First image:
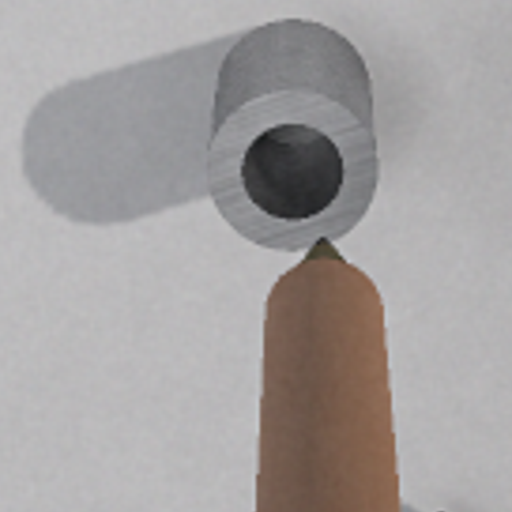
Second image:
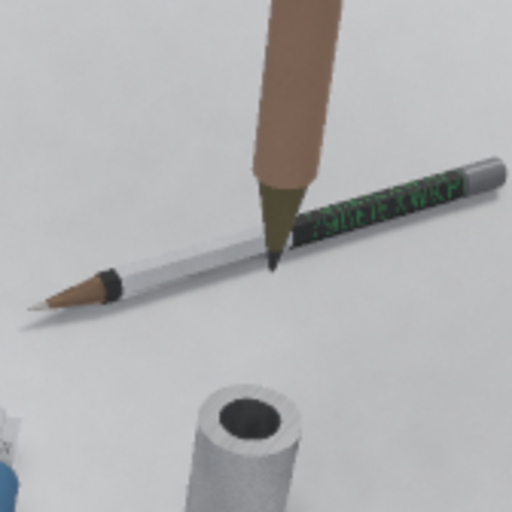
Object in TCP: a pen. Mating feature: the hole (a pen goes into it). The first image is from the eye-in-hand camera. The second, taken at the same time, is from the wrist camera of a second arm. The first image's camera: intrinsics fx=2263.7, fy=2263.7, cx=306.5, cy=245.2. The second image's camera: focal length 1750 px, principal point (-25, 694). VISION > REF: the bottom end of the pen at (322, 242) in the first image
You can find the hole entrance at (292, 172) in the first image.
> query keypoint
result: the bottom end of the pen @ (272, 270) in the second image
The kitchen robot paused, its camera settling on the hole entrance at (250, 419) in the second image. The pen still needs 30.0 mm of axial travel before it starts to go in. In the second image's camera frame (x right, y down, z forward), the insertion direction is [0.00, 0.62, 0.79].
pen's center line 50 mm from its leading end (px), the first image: (327, 455)
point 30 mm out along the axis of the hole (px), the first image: (291, 276)
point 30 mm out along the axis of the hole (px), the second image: (272, 288)
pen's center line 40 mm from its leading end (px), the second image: (300, 54)
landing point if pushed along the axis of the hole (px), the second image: (249, 401)
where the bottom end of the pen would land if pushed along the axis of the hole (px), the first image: (320, 141)

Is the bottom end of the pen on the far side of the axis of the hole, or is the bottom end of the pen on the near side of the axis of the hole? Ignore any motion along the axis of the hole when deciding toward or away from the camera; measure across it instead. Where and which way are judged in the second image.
far side

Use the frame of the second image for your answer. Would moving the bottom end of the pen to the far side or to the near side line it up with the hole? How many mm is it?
near side, 5 mm

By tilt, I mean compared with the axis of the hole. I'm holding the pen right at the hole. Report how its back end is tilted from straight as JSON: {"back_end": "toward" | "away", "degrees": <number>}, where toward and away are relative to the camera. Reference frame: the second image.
{"back_end": "away", "degrees": 2}

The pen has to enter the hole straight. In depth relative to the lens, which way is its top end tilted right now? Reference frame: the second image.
Away from the lens

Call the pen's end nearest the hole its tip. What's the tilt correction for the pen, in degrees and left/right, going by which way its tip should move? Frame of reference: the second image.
2° left

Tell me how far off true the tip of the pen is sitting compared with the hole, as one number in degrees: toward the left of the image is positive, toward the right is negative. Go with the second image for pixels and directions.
-2°

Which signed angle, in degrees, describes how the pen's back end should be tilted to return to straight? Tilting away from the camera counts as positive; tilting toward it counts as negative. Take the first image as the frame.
+3°

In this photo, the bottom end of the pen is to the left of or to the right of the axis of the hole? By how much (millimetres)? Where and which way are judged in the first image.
right, 3 mm

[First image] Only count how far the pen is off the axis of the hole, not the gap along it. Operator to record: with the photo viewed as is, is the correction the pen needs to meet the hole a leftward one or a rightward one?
Leftward
